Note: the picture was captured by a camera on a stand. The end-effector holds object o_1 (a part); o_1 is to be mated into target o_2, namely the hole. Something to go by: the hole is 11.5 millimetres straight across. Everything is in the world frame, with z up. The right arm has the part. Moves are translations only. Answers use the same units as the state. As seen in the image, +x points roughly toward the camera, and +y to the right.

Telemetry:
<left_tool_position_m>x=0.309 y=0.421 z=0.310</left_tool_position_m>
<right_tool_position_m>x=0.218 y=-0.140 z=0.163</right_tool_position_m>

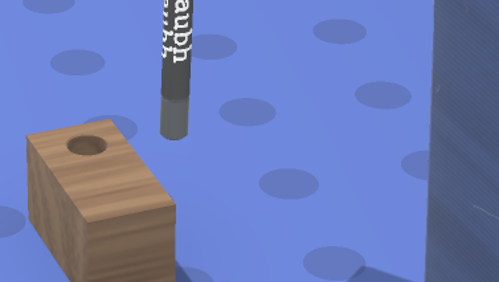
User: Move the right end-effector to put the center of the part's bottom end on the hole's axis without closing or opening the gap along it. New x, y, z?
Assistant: x=0.199 y=-0.165 z=0.163
